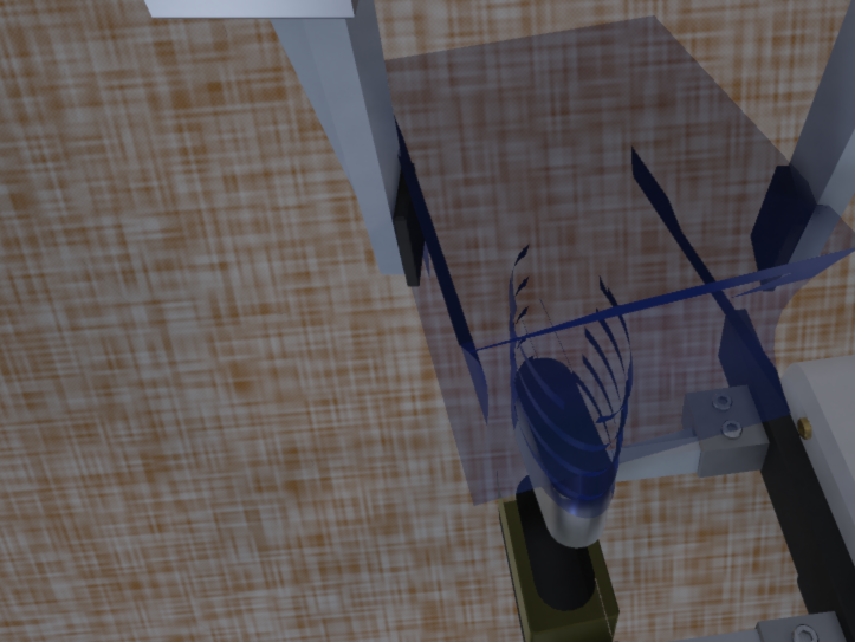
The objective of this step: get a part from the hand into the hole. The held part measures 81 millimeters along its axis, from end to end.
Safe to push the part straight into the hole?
No. Turn the part 6 degrees clockwise, as seen from its rear end. Then push it straight in.
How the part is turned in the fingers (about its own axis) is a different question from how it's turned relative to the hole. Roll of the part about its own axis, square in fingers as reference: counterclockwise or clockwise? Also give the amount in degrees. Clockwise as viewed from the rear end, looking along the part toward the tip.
counterclockwise, 19 degrees
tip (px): [558, 477]
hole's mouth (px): [554, 536]
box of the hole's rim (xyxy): [515, 470, 595, 611]
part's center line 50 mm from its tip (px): [569, 307]
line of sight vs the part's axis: 29 degrees
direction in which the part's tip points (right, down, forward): [0.02, 0.72, 0.69]
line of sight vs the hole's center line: 25 degrees
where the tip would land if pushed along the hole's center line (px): [554, 535]
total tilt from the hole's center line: 0 degrees
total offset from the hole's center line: 0.1 mm
